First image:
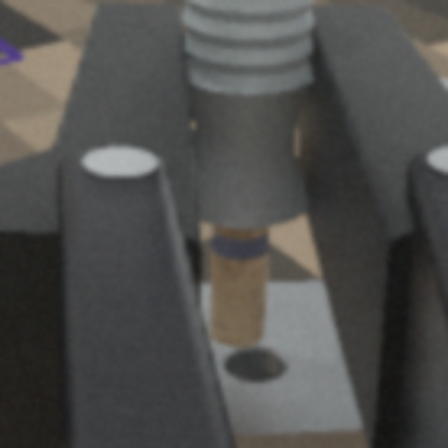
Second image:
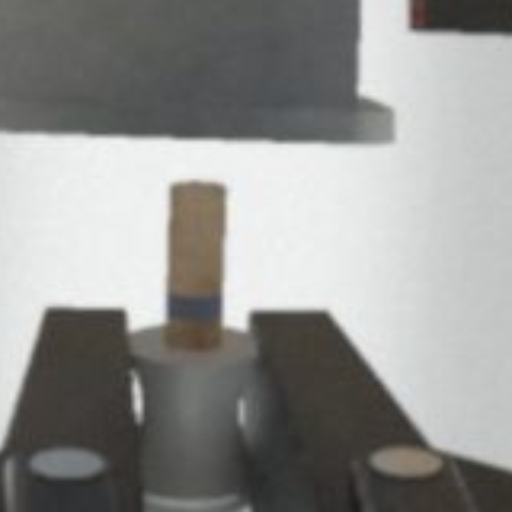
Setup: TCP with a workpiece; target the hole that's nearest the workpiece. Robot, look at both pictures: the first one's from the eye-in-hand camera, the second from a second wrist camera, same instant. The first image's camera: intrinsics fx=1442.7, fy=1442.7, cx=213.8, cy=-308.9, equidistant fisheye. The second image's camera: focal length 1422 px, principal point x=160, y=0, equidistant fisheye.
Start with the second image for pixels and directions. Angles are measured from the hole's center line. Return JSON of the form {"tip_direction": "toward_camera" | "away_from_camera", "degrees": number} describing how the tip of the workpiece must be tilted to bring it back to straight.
{"tip_direction": "away_from_camera", "degrees": 4}
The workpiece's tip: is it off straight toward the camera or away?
Toward, by 4°.
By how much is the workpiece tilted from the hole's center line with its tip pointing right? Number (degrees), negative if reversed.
0
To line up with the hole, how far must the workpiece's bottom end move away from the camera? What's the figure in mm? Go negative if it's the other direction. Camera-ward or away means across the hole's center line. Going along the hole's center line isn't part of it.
1.8
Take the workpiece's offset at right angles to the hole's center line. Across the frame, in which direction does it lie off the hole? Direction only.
right
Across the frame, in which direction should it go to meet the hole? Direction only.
left
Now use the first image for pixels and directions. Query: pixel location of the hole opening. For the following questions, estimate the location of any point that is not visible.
x=255, y=363
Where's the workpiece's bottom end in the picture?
x=236, y=334
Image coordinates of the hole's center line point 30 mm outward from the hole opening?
x=273, y=88
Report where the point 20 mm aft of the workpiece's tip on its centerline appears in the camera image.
x=244, y=142
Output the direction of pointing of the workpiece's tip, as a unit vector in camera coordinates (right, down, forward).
[-0.03, 1.00, 0.07]
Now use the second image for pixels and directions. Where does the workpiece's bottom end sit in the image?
x=198, y=185
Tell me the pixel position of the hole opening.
x=174, y=128
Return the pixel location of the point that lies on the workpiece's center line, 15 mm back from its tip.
x=192, y=349
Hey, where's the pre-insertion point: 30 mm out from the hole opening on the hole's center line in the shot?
x=162, y=454
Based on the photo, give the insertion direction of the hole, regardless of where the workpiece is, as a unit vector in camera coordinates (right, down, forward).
[0.03, -1.00, 0.01]
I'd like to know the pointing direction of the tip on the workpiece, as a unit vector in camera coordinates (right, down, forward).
[0.03, -1.00, -0.07]
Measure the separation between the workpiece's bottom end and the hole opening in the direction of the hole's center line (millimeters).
4.8
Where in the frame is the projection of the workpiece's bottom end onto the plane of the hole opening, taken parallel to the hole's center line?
x=200, y=130
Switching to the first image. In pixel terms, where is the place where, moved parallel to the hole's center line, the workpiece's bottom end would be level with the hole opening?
x=234, y=375
